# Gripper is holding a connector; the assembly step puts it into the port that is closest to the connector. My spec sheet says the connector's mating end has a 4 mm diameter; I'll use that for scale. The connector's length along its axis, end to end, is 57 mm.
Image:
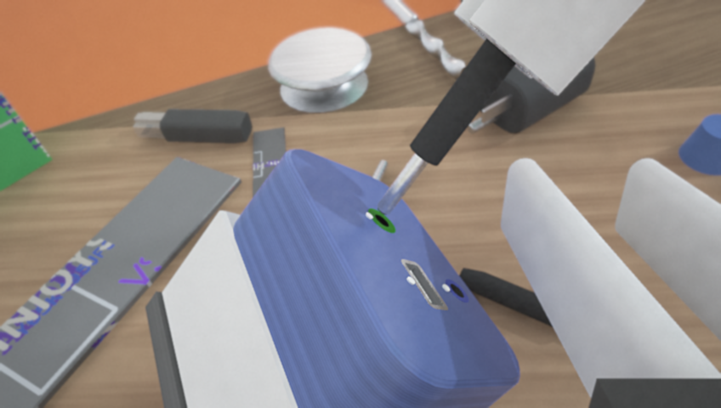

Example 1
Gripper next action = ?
Tilt the connector's back end 4° right and 4° to the far side, pivoting on its tip. Shift the connector 2 mm right and 1 mm to the far side. Then push it straight in.
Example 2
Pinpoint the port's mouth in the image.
(381, 220)
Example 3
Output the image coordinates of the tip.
(382, 211)
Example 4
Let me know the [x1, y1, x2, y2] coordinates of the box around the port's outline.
[374, 214, 388, 227]
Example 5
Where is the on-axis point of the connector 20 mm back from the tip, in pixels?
(429, 148)
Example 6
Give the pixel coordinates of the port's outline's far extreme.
(383, 218)
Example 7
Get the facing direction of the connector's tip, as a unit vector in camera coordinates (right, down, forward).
[-0.53, 0.74, 0.41]
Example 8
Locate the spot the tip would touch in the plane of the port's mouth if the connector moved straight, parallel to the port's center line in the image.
(376, 217)
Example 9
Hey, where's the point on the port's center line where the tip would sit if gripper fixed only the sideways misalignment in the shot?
(387, 214)
